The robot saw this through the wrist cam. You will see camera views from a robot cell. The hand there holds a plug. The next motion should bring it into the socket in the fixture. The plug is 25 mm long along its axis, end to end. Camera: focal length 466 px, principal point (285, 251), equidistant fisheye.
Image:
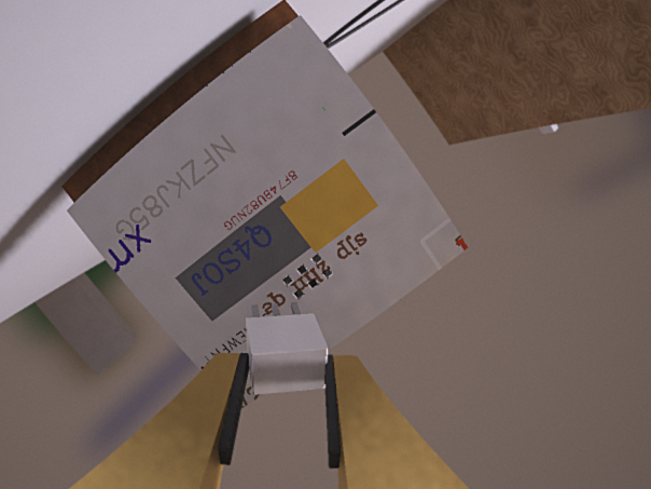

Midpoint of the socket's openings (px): (307, 276)
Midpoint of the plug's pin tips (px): (274, 314)
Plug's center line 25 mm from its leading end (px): (289, 371)
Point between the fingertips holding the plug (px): (286, 361)
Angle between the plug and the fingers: 12 deg
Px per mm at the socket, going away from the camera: 3.4
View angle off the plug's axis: 31 deg
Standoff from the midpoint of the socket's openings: 1.15 cm
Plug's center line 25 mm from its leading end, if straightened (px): (272, 357)
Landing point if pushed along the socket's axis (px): (275, 300)
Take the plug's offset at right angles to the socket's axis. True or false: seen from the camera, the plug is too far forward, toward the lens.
False
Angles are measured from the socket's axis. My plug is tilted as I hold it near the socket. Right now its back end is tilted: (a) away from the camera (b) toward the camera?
a
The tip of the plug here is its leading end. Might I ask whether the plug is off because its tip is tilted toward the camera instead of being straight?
Yes
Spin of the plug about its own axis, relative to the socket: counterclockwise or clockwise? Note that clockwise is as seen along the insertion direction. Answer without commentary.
Clockwise
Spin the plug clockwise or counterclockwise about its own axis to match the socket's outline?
Counterclockwise
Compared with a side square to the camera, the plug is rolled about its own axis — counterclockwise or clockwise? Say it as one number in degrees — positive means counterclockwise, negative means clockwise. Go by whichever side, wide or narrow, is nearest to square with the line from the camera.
-13
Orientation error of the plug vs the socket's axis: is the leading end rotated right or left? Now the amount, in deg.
Left, 8 deg
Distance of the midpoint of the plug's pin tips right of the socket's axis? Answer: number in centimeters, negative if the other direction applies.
-0.95
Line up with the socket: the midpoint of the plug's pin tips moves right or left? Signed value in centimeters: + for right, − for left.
0.95
